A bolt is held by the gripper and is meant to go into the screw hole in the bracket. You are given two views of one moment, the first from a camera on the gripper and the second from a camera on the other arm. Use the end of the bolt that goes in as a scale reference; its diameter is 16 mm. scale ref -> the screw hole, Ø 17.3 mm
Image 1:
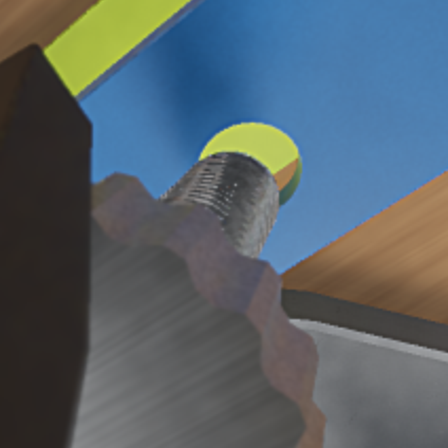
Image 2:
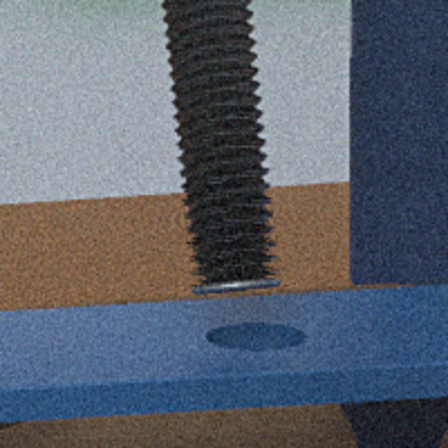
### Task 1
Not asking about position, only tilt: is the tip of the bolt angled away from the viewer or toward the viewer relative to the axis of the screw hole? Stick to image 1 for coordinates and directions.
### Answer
away
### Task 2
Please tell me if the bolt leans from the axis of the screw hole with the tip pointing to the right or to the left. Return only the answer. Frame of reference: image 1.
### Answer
right
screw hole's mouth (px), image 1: (249, 171)
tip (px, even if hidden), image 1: (230, 197)
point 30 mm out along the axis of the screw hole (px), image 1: (260, 263)
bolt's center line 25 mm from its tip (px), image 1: (199, 241)
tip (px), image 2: (236, 290)
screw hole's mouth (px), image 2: (255, 336)
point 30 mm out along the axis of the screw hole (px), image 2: (253, 167)
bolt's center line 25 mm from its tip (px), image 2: (221, 150)
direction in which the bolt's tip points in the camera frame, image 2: [0.09, 0.99, -0.07]
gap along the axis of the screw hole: 8 mm
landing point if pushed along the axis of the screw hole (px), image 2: (236, 335)
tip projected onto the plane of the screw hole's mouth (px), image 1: (229, 175)
